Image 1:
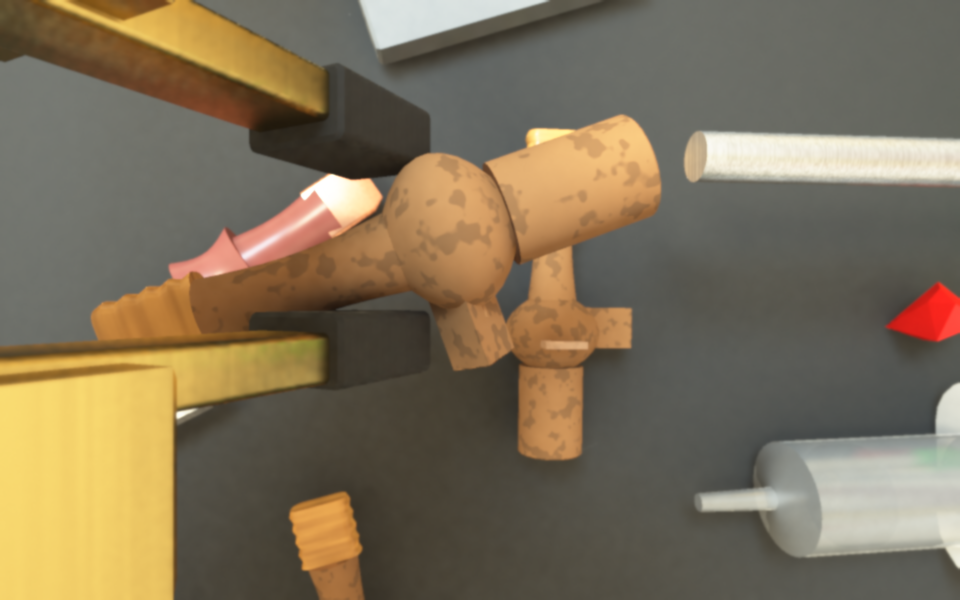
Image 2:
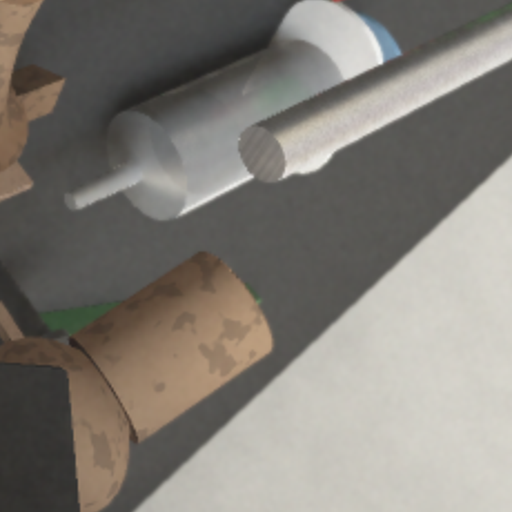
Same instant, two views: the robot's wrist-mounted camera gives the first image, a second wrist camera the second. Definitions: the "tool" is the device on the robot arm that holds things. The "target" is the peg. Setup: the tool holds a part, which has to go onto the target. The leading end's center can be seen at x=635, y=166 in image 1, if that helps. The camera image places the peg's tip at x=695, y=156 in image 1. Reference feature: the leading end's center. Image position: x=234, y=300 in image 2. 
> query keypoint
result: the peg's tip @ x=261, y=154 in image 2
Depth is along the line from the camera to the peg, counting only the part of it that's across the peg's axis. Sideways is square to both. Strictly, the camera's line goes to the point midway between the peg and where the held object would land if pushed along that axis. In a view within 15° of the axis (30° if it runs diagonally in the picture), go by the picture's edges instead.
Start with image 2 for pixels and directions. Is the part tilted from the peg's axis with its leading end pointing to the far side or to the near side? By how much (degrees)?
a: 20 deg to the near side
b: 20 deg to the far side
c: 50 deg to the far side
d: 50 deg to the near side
a
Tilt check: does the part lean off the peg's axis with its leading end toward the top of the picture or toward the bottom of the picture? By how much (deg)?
up, 4 deg
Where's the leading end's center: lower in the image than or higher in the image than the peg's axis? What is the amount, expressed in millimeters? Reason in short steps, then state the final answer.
Leading end at x=234, y=300, peg at x=261, y=154
Gap along the axis ≈ 14.1 mm
Pushed straight on, it lands at x=315, y=252
Its miss has a component of 112.2 px toward the bottom of the picture
Scale that way ≈ 8.44 px/mm
Offset = 112.2 / 8.44 = 13.3 mm
So: lower, 13.3 mm
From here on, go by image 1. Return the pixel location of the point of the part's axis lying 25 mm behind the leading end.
x=452, y=232
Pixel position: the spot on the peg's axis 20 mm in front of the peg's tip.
x=566, y=153
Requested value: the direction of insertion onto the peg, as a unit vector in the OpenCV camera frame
[1.00, 0.00, 0.10]
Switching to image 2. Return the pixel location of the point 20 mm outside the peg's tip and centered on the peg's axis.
x=142, y=213
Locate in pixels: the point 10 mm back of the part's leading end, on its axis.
x=164, y=348
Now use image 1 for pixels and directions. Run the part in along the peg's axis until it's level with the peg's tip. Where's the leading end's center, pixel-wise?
x=740, y=168
